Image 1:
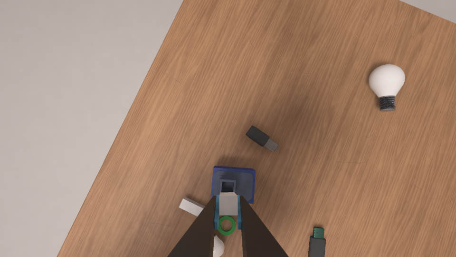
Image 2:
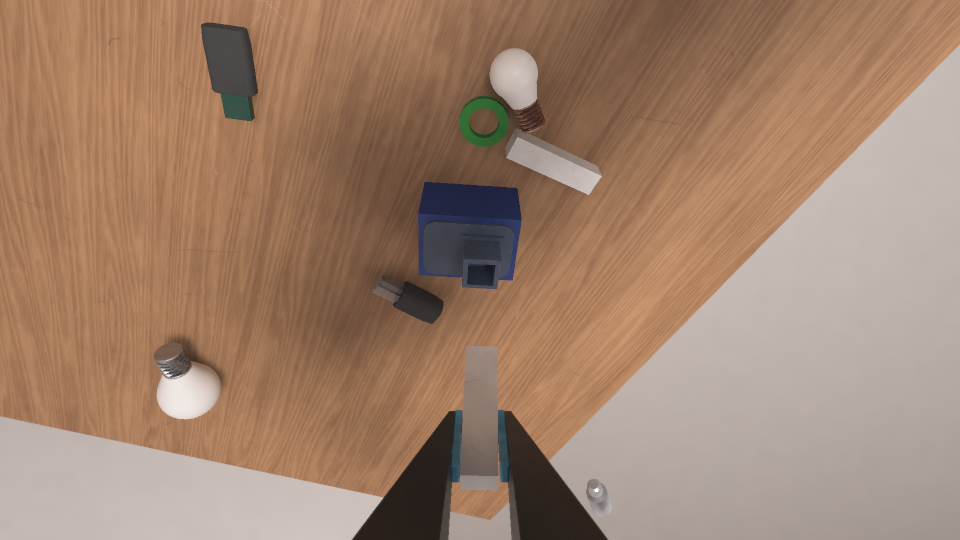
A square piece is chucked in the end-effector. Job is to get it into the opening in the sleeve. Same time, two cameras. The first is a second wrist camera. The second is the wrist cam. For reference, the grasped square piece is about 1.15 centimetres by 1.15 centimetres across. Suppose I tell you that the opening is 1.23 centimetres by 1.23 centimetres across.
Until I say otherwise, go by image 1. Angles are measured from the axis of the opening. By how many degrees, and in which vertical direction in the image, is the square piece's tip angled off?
8° down
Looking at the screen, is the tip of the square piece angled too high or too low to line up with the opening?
Too low
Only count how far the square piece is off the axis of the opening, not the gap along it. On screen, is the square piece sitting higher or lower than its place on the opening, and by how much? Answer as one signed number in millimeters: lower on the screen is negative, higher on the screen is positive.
-1.2 mm
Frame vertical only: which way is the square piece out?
Toward the bottom
